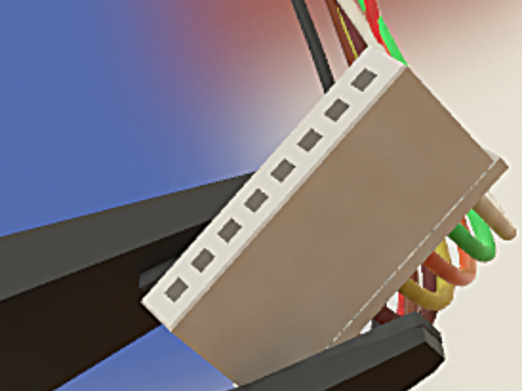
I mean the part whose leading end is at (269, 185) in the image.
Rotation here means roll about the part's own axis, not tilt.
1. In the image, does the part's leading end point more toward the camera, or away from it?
Toward

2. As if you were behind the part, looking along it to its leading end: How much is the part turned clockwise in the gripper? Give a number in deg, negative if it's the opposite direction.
31.9
